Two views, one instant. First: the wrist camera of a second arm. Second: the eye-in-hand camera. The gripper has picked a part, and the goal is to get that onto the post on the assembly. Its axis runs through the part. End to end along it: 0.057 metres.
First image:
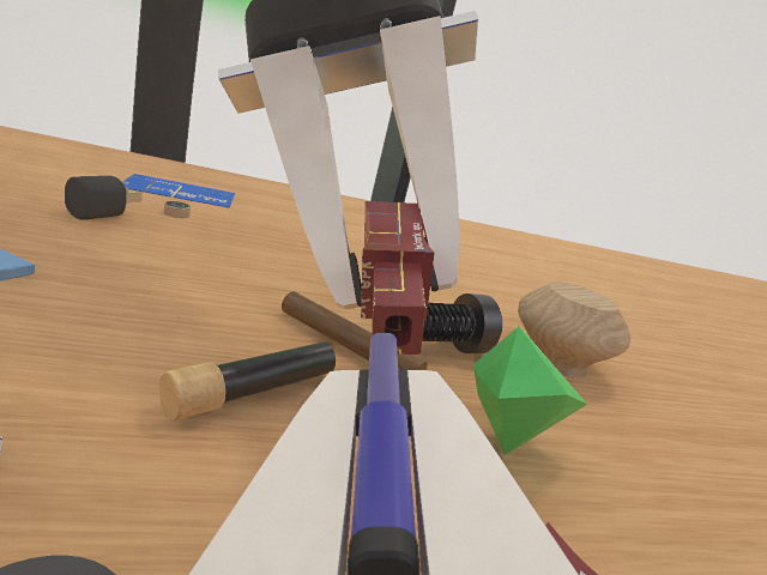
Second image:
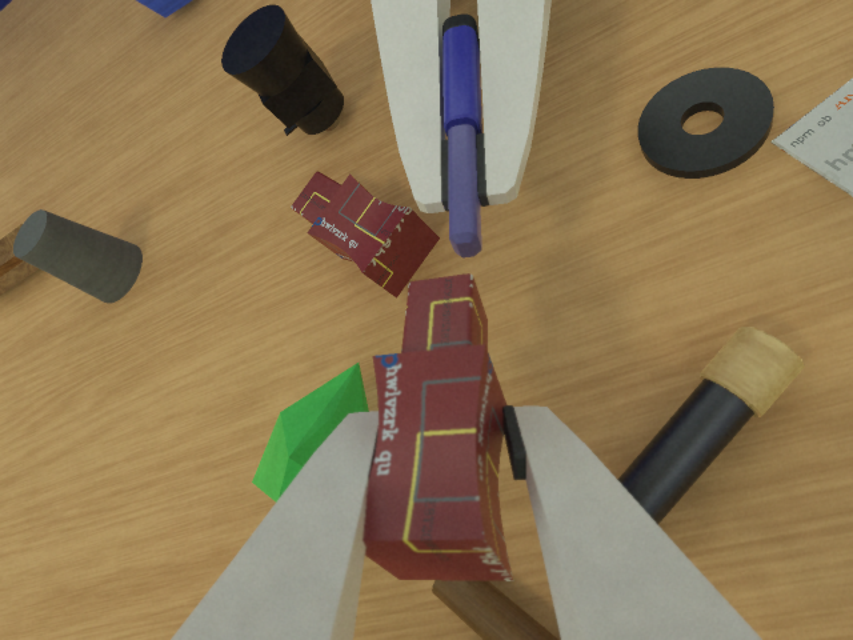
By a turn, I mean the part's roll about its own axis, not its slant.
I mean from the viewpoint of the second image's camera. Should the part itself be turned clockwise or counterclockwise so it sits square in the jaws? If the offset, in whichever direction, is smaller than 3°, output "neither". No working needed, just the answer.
Clockwise
